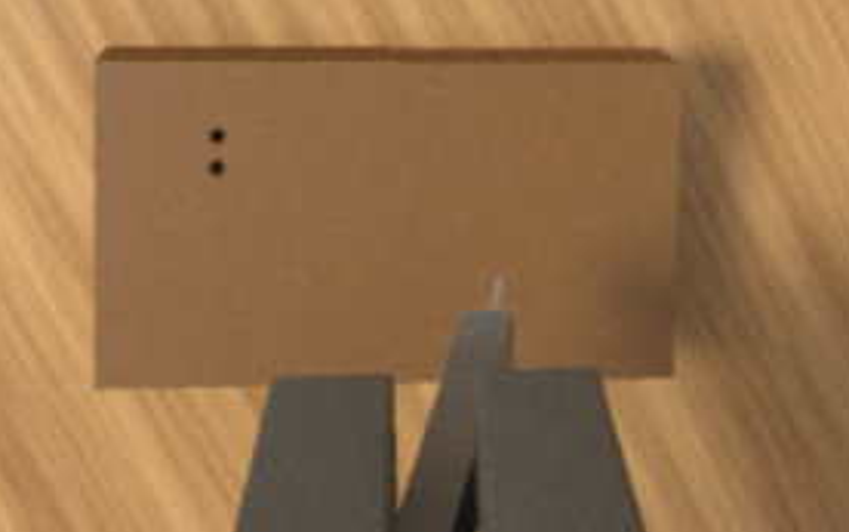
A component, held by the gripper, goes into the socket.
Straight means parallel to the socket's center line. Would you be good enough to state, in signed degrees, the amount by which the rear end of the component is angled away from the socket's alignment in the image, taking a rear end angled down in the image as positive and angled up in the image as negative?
+15°

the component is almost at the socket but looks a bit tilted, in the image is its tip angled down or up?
its tip is angled up.

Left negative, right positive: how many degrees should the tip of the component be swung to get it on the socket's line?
-15°

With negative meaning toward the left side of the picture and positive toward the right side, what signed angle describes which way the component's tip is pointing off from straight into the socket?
+15°

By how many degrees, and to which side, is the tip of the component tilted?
15° to the right

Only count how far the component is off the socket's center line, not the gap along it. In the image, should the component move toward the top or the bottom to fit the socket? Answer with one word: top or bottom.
top

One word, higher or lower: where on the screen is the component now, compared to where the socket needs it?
lower

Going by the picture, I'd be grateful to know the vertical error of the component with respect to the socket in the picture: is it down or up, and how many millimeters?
Down, 10 mm

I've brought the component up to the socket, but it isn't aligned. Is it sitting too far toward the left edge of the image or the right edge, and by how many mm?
The right edge, 22 mm
